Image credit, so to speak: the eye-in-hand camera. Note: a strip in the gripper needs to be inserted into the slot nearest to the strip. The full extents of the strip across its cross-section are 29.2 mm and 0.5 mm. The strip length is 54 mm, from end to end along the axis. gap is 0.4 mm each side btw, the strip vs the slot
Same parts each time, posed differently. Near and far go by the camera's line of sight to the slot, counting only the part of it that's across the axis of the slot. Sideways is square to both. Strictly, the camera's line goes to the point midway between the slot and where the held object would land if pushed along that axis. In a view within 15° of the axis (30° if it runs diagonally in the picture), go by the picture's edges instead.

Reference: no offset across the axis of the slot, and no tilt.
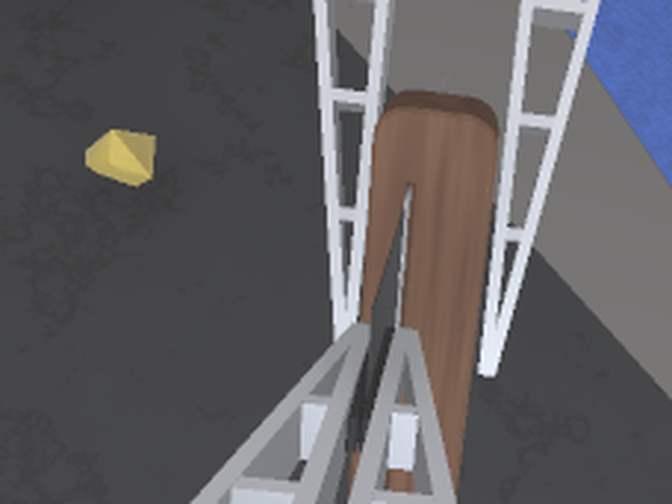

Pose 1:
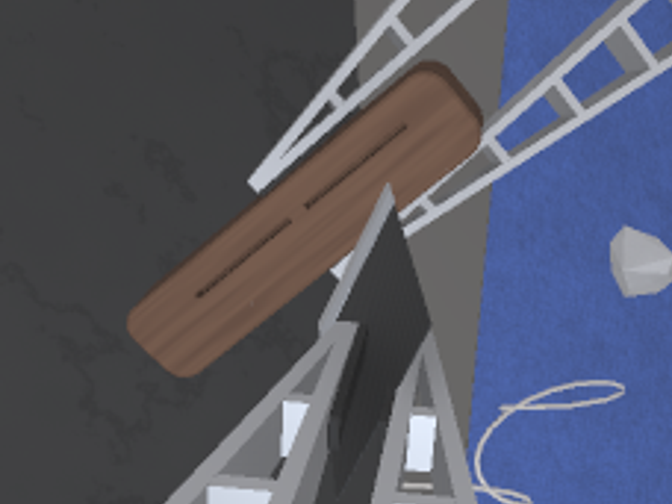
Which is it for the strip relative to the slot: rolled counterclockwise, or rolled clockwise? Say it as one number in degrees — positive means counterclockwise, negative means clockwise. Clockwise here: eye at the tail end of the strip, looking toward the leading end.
+23
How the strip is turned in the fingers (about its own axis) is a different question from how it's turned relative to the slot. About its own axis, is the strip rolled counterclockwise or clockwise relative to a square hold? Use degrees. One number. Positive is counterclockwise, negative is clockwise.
-21
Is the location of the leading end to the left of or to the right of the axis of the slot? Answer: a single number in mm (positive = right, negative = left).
+6.9
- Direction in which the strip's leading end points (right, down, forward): [-0.22, -0.48, 0.85]

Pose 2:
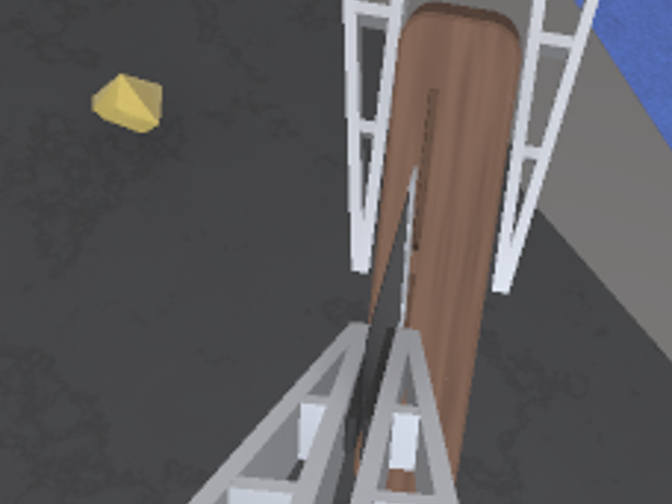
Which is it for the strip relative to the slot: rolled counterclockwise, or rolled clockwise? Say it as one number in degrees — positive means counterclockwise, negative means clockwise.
+2
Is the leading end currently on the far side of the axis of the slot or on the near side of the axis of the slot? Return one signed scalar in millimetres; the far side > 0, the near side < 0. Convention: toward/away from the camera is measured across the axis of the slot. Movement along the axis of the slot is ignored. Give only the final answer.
+10.1
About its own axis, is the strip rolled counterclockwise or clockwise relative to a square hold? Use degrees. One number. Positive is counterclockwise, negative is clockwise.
0
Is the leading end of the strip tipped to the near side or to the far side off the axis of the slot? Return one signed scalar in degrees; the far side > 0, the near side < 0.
-8
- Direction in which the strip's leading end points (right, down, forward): [0.01, -0.55, 0.84]

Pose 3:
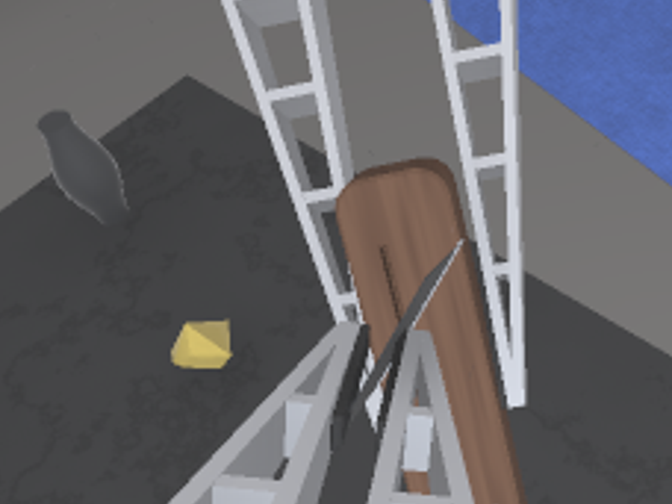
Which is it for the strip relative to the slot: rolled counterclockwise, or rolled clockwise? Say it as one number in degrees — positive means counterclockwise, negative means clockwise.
-42
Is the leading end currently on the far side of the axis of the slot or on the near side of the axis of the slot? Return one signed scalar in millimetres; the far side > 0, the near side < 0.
-6.6
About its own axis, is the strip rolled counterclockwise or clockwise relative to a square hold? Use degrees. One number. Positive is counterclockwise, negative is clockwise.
-24
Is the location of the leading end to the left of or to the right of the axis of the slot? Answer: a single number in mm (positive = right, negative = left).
+2.7
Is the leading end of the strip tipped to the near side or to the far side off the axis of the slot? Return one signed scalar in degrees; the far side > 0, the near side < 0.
+6
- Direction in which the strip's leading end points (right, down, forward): [0.01, -0.20, 0.98]

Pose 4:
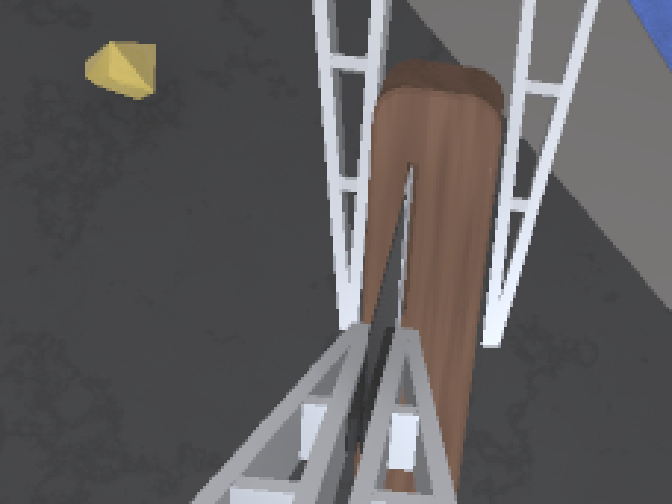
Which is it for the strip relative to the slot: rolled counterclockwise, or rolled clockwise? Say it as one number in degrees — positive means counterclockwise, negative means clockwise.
0
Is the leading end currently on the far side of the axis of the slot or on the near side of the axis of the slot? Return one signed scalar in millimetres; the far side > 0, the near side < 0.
0.0
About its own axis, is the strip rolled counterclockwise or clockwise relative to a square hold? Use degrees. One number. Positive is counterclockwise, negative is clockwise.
0
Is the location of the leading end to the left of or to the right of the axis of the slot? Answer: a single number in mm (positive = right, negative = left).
0.0
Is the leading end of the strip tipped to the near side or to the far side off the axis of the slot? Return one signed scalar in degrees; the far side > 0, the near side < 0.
0
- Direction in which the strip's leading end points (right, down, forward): [0.00, -0.54, 0.84]

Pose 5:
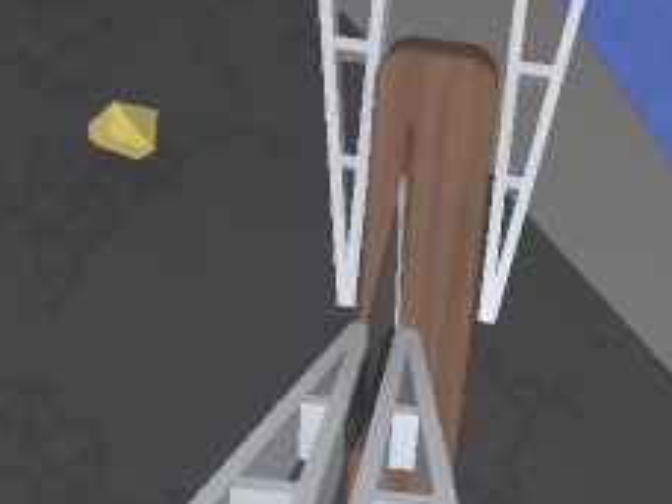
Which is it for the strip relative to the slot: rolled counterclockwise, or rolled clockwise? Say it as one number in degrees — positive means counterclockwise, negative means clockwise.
+2
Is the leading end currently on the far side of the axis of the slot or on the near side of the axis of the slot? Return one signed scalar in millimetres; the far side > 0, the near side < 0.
+6.1
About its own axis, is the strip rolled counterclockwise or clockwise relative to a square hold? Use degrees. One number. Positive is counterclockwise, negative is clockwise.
+2
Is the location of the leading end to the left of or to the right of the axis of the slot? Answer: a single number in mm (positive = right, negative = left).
+1.7
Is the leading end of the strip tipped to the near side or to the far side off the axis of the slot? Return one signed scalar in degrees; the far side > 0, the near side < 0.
-3
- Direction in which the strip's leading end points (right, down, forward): [-0.03, -0.49, 0.87]

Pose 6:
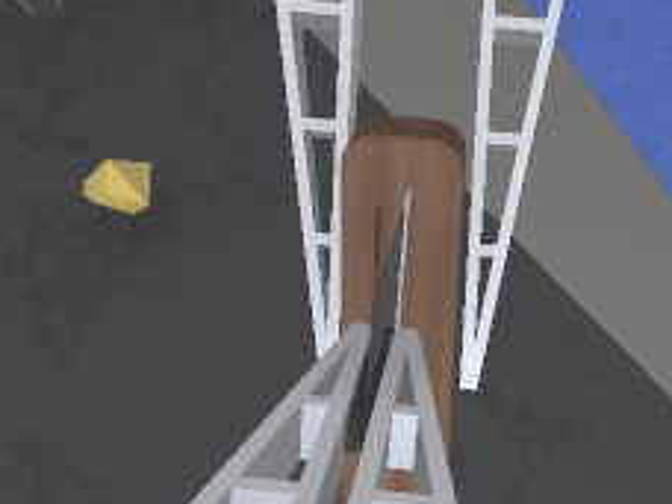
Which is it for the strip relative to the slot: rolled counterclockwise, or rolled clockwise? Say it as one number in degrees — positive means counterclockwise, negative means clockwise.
-3
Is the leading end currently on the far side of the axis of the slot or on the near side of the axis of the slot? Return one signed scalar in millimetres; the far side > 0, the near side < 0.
-6.7
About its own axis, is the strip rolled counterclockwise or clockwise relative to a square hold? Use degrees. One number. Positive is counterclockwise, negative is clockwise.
0
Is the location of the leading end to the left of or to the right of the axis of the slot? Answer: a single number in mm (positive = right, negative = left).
+3.3
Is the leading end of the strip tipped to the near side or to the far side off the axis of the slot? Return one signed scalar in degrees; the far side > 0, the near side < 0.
0
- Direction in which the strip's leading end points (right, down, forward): [-0.03, -0.43, 0.90]

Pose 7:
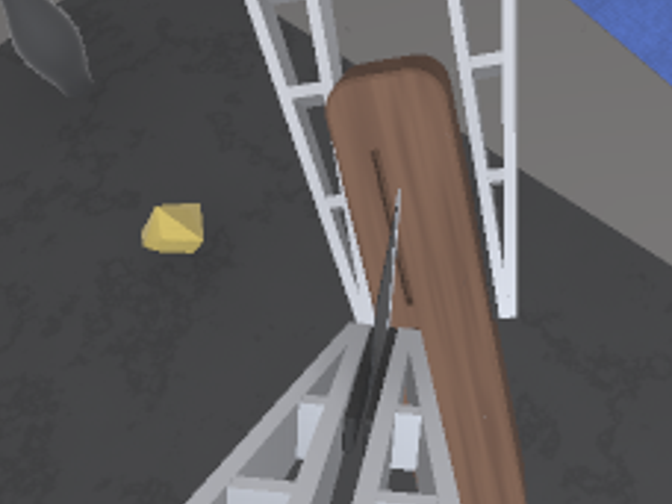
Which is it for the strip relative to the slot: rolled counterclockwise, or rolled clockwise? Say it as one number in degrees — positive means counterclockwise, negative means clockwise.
-17
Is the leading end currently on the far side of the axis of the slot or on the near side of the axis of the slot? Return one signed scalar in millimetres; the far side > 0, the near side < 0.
+3.8
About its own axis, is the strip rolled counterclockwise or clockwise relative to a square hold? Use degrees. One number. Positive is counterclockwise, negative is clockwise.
0
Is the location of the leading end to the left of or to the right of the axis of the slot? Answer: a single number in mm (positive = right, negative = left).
+2.1
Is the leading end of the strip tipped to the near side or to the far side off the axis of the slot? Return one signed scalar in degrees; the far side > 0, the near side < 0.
+1
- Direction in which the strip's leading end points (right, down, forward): [-0.07, -0.42, 0.90]
